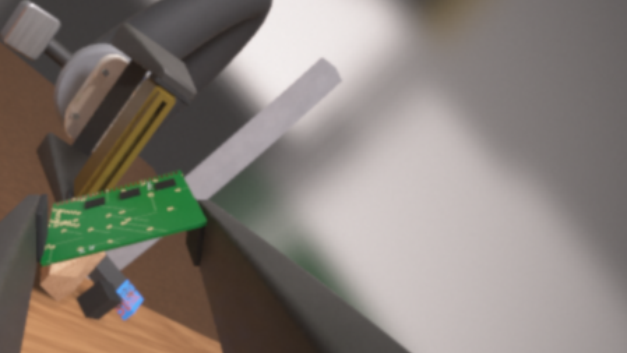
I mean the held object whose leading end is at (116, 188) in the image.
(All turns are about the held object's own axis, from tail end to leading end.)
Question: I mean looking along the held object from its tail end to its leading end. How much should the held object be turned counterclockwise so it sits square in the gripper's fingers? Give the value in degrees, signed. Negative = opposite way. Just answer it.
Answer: -17
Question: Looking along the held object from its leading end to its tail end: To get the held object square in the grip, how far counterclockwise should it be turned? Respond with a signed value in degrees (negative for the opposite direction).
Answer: +17
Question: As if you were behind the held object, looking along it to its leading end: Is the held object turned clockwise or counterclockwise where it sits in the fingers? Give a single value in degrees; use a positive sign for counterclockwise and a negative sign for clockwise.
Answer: +17
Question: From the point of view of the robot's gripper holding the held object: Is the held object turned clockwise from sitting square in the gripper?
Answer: no
